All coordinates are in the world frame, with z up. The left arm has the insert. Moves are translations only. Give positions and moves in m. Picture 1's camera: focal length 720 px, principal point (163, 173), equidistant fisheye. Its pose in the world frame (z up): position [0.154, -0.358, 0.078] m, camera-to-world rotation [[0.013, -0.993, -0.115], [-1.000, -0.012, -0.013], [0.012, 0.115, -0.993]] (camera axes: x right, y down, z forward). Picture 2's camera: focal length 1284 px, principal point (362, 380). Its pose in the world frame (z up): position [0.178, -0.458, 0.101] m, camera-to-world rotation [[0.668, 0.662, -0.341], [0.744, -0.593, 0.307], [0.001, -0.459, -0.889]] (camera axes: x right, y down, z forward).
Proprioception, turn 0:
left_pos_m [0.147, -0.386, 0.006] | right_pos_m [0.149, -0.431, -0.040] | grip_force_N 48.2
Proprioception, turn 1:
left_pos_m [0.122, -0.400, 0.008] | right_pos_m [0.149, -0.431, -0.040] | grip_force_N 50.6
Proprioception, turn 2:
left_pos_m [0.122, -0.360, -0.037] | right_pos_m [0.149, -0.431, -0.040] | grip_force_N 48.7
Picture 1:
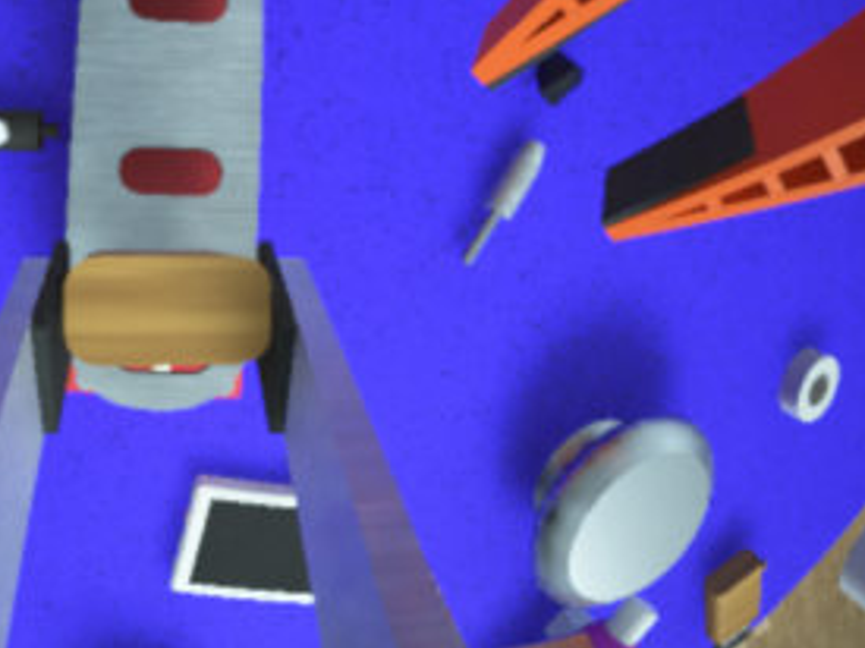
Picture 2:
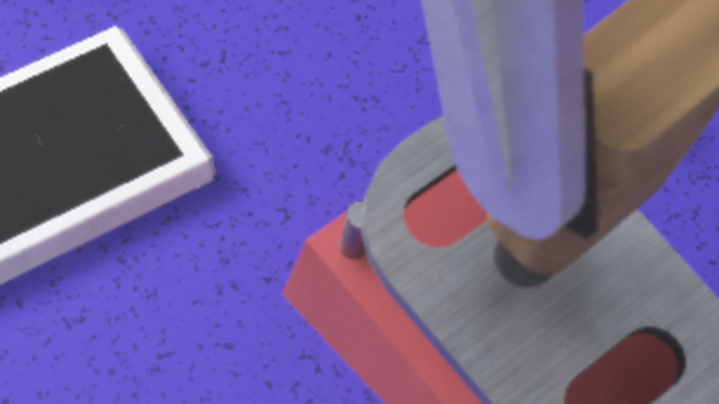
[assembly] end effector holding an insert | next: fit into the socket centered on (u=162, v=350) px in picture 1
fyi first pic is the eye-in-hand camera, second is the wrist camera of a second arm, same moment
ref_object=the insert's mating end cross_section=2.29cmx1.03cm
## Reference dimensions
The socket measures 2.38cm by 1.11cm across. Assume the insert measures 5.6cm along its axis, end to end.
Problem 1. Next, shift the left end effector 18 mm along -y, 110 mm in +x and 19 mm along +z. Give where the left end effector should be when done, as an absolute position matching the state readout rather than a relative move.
[0.232, -0.378, -0.018]
